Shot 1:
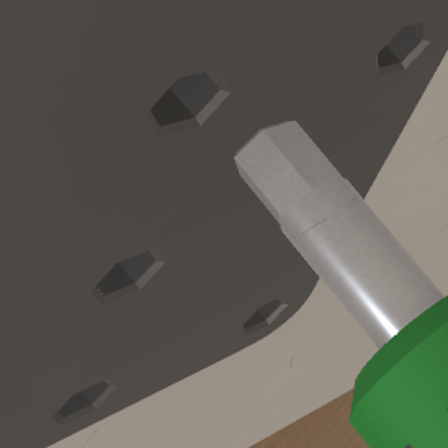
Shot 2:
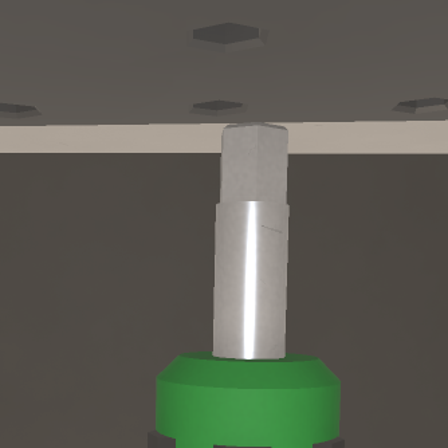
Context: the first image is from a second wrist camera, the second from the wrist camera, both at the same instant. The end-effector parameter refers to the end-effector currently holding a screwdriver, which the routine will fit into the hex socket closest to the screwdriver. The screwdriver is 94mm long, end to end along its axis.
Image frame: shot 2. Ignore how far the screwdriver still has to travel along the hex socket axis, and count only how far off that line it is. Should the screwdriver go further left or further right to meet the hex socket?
left

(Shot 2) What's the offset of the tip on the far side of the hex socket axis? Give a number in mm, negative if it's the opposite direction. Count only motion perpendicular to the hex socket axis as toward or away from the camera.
1.8

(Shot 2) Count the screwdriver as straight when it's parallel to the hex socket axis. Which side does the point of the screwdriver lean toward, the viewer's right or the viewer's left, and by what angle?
The viewer's right, 2°

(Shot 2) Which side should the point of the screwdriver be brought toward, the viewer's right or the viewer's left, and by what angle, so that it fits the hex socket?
The viewer's left, 2°

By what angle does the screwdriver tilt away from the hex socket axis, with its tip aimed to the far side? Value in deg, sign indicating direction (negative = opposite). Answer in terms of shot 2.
0

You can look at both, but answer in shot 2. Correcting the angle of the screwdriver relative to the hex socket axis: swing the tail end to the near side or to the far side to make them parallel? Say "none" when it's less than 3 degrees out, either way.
none
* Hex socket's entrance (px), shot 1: (190, 102)
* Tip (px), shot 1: (264, 144)
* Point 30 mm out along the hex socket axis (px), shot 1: (343, 281)
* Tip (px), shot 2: (254, 128)
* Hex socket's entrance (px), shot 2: (226, 38)
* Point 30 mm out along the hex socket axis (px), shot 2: (230, 273)
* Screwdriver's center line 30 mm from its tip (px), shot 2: (248, 355)
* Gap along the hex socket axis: 11.1 mm
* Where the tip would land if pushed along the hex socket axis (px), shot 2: (253, 42)
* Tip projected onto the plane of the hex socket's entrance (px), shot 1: (208, 80)

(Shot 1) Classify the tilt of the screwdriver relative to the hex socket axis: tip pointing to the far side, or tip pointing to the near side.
Near side

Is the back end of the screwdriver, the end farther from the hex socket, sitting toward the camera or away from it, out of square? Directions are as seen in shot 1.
Away from it
